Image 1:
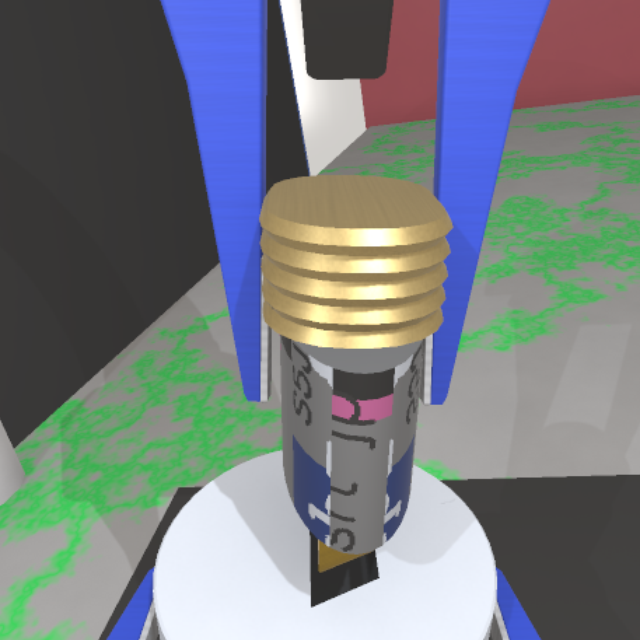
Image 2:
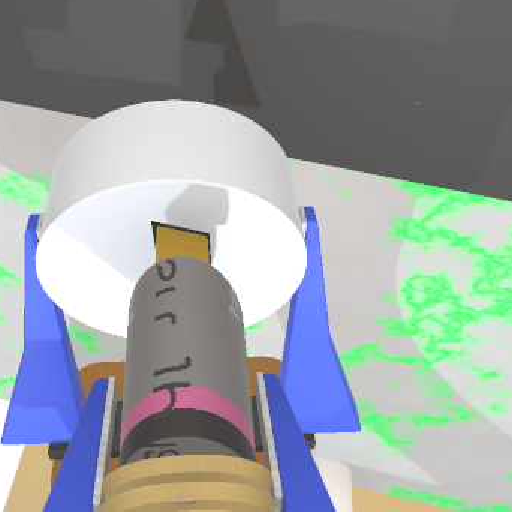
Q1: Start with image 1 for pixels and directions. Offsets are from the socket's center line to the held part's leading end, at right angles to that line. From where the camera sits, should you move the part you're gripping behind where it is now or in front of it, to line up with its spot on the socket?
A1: In front
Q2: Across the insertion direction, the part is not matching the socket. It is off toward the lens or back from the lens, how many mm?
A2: Back from the lens, 3.1 mm.
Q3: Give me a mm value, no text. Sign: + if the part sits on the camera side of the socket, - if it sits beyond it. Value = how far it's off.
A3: -3.1
